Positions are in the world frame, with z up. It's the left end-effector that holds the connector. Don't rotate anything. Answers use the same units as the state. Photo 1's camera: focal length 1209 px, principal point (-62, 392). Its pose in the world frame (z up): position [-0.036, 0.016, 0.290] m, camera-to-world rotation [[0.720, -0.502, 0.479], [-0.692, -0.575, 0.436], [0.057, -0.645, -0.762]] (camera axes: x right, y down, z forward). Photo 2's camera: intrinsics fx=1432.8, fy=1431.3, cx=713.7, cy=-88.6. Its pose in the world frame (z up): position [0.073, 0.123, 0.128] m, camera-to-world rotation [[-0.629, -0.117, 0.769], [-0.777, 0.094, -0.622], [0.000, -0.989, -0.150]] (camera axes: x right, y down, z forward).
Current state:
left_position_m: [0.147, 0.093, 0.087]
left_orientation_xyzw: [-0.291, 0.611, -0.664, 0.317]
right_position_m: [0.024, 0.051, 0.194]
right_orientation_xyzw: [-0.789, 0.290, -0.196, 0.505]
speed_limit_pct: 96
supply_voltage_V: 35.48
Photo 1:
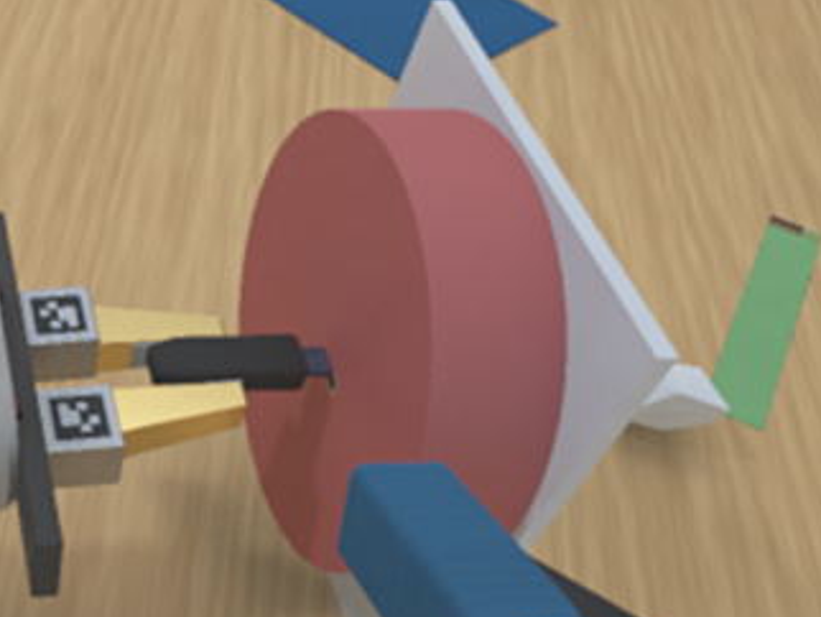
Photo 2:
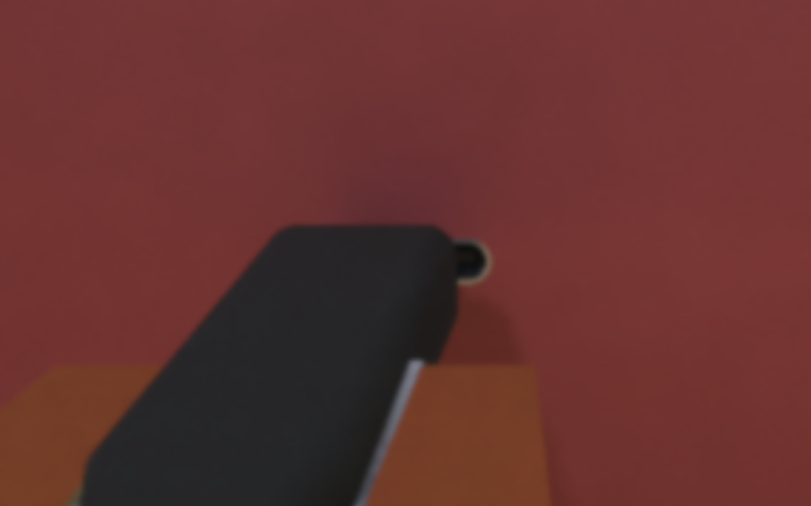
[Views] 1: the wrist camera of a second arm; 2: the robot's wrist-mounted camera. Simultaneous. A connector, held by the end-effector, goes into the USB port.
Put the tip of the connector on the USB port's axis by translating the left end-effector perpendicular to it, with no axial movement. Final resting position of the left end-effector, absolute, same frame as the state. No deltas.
[0.145, 0.091, 0.085]
